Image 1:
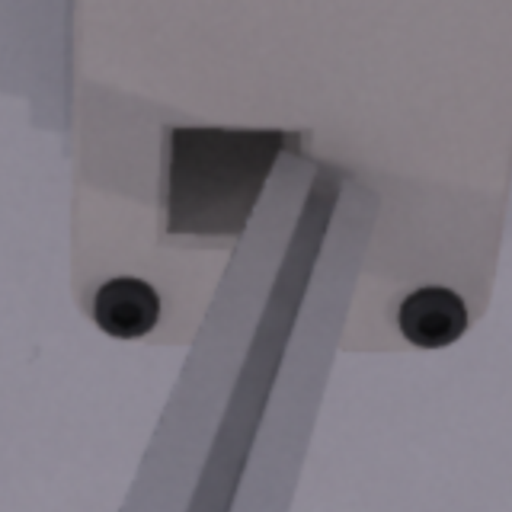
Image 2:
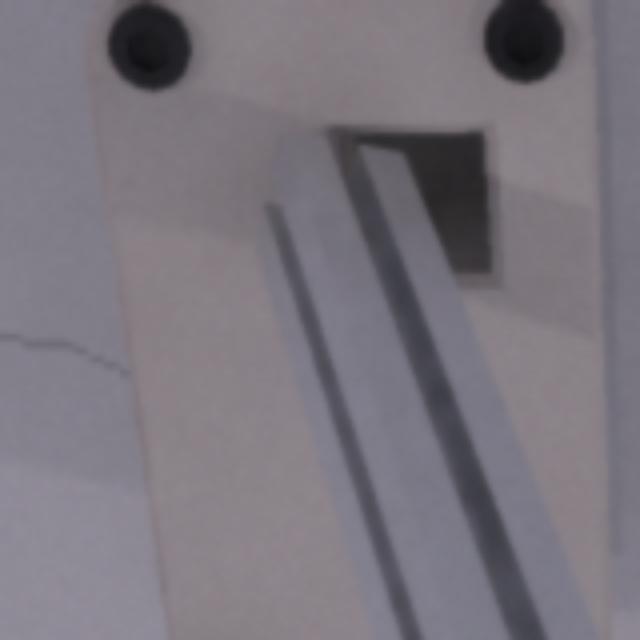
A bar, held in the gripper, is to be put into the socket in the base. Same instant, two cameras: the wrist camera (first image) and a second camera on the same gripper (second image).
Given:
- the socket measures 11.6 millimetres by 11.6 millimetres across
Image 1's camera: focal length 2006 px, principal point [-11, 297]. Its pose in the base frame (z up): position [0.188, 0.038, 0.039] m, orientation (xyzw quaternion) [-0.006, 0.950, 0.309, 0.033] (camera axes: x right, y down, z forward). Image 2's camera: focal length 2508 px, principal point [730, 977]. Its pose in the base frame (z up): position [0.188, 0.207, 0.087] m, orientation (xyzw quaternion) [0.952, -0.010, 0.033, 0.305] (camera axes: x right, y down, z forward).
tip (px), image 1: [309, 217]
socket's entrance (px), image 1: [233, 189]
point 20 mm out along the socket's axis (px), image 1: [240, 319]
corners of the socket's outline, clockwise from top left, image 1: [172, 133], [301, 136], [291, 243], [166, 239]
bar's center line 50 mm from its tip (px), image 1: [206, 493]
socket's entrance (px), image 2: [416, 209]
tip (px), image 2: [327, 198]
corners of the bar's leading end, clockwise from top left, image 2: [280, 128], [403, 153], [372, 265], [252, 243]
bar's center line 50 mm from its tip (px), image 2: [456, 563]
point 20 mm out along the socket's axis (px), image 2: [408, 298]
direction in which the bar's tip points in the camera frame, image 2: [-0.28, -0.69, 0.67]
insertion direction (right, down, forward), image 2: [-0.07, -0.58, 0.81]
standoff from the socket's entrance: 1.9 mm
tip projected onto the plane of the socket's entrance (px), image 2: [329, 190]
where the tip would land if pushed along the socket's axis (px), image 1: [307, 206]
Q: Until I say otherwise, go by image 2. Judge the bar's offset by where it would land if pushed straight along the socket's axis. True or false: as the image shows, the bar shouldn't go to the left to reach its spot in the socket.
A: True
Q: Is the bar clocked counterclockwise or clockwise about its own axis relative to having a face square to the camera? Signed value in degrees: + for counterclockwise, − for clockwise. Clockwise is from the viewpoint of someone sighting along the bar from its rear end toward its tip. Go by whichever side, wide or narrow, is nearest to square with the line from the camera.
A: -32
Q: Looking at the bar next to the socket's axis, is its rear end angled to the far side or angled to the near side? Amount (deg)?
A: far side, 7°
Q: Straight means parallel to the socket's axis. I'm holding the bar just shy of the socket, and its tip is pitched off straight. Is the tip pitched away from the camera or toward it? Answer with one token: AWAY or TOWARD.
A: TOWARD
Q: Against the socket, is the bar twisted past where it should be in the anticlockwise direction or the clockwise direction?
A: clockwise
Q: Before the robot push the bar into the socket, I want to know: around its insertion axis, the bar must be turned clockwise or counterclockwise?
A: Counterclockwise
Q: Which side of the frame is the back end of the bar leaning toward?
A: Right
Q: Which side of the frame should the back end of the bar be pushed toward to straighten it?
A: Left
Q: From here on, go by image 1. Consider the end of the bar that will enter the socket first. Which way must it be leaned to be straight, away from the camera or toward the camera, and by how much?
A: Toward the camera, 12°
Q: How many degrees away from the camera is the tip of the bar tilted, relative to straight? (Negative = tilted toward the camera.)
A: 12°
